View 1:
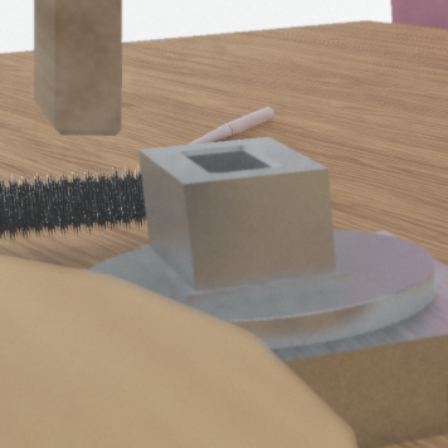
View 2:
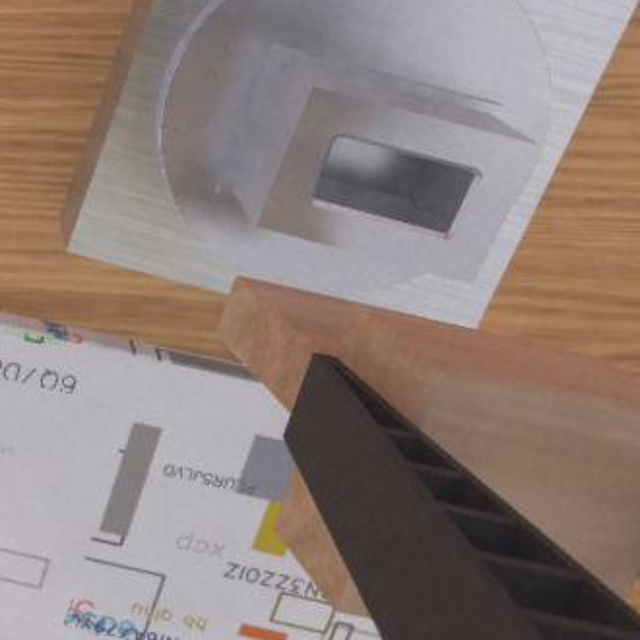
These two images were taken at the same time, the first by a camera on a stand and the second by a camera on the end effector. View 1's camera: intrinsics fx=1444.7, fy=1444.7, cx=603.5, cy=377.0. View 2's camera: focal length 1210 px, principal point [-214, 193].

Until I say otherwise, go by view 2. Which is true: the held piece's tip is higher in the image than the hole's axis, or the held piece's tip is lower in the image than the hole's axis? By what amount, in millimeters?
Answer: Lower, 23.7 mm

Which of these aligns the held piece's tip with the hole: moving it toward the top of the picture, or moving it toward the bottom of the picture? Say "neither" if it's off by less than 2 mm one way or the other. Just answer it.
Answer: Up

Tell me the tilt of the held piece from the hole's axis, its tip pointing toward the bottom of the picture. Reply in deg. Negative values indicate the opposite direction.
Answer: 5

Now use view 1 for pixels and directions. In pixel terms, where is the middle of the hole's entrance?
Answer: [229, 158]

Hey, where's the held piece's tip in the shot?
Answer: [76, 121]

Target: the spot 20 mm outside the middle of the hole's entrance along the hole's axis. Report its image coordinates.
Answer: [219, 59]

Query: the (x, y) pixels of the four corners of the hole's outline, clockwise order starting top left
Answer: [183, 151], [243, 145], [278, 165], [214, 172]

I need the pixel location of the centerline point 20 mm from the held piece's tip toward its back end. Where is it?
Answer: [76, 20]

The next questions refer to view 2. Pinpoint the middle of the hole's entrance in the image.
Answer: [394, 187]

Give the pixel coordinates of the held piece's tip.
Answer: [289, 318]

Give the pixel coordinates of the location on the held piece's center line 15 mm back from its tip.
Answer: [323, 348]

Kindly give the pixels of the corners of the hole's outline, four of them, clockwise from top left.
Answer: [338, 137], [479, 174], [449, 236], [312, 199]

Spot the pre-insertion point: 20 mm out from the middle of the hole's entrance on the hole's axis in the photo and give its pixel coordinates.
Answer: [435, 225]

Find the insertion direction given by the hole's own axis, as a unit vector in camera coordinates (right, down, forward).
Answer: [0.13, -0.33, 0.94]

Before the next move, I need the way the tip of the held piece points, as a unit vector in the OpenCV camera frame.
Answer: [0.01, -0.25, 0.97]

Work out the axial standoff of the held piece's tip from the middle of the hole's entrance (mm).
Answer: 8.5 mm

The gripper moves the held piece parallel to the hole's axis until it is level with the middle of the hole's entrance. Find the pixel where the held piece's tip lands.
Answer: [278, 299]

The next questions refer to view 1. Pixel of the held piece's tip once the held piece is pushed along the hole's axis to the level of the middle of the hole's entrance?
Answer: [82, 162]

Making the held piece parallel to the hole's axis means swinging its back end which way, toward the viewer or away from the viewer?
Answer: Away

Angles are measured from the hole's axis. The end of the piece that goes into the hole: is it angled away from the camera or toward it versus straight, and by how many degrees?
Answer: Away from the camera, 4°
